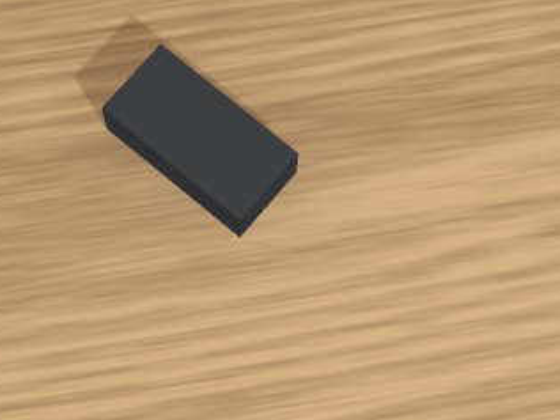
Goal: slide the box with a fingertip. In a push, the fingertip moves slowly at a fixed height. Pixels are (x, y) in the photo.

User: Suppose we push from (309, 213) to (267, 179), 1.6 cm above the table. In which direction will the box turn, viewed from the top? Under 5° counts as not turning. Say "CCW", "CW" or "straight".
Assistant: straight
